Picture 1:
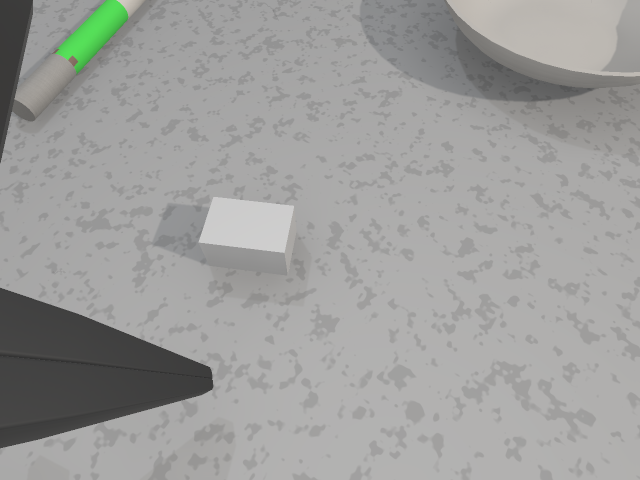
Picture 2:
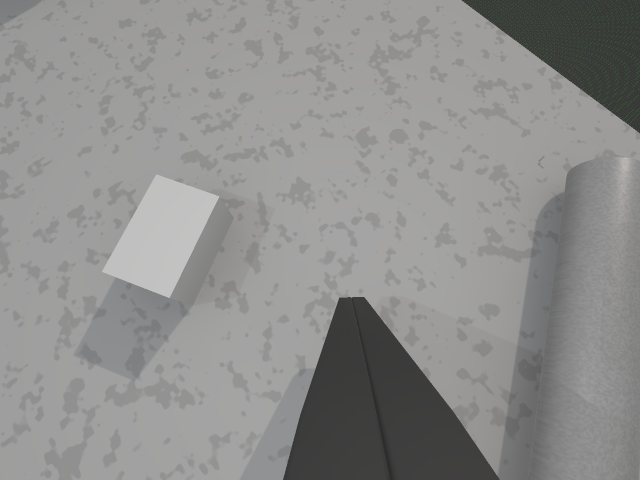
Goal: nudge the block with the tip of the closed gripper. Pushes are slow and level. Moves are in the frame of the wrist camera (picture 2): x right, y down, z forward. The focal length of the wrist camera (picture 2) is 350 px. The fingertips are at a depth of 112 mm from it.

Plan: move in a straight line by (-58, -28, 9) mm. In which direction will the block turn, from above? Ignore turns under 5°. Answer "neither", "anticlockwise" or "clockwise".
anticlockwise

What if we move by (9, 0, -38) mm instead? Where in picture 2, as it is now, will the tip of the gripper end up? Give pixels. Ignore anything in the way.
(410, 335)
